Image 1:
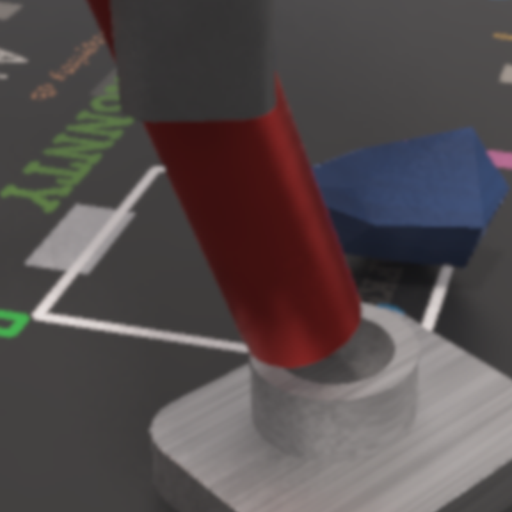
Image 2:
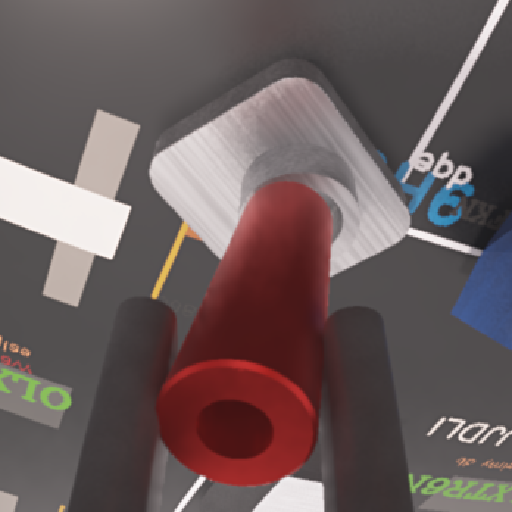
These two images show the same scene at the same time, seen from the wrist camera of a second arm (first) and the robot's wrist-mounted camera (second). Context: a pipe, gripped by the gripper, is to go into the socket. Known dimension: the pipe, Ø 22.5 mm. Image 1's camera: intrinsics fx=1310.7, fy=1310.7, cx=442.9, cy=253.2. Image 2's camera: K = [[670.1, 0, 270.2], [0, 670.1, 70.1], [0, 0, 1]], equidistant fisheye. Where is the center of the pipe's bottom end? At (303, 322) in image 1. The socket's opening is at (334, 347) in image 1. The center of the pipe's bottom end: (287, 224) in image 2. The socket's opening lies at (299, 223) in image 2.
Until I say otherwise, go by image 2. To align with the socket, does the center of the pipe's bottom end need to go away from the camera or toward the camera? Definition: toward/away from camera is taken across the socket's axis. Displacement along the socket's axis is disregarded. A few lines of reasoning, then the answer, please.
Image 2: tip at (287, 224), socket at (299, 223)
Image 1: tip at (303, 322), socket at (334, 347)
Let g be the gap along the axis, d the offset away from image 2's camera, and s the offset to the right in image 2
s ≈ -3.2 mm
In image 2 it looks 0.2 mm out along the axis: 0.61 g + 0.79 d + 0.01 s = 0.2
In image 1 it looks -5.8 mm across the axis (right is positive): 0.98 d - 0.19 s = -5.8
Solving: g = 8.8 mm, d = -6.5 mm
Answer: Away
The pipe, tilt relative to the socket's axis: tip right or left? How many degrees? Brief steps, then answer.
Tip at (287, 224)
50 mm back along its center line: (263, 320)
If it were straight, that would be at (290, 382)
The difference has a component of 23.9 px left
At about 5.49 px/mm, that's 23.9 / 5.49 = 4.4 mm
Its back end leans asin(4.4 / 50) = 5° that way, so its tip points right
Answer: Right, 5°
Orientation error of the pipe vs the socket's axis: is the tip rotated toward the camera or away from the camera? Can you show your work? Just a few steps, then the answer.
If it were straight, the pipe would be seen about 38° from end-on
It's seen about 21° from end-on
Its back end leans 38 - 21 = 17° toward the camera, so its tip points away from the camera
Answer: Away
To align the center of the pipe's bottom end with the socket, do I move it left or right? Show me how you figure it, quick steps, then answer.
Tip at (287, 224), socket at (299, 223)
Gap along the axis ≈ 8.8 mm
Pushed straight in, it lands at (286, 203)
Its miss has a component of 12.2 px left
Scale that way ≈ 3.85 px/mm
Offset = 12.2 / 3.85 = 3.2 mm
Answer: Right
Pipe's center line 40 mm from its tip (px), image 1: (232, 151)
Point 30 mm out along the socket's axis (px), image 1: (336, 210)
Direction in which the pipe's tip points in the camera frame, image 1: [0.22, 0.73, 0.64]
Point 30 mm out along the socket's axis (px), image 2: (303, 302)
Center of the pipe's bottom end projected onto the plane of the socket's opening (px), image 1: (303, 361)
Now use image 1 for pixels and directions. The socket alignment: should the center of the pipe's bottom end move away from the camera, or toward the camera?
Away
